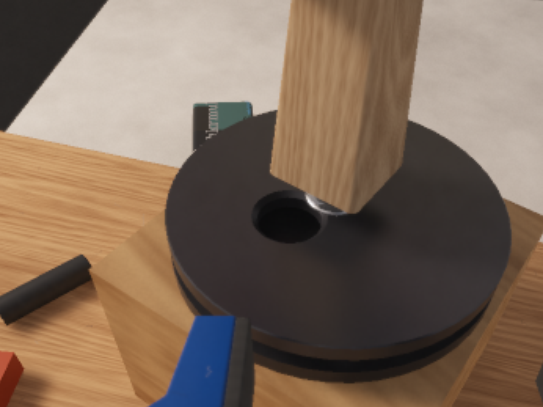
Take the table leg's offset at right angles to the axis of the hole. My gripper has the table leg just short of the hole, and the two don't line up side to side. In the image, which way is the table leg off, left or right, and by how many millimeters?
Right, 11.4 mm
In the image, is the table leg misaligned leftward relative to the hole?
No
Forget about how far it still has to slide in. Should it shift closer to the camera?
Yes
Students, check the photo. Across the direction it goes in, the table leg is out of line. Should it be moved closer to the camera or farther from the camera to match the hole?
Closer
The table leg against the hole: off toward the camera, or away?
away
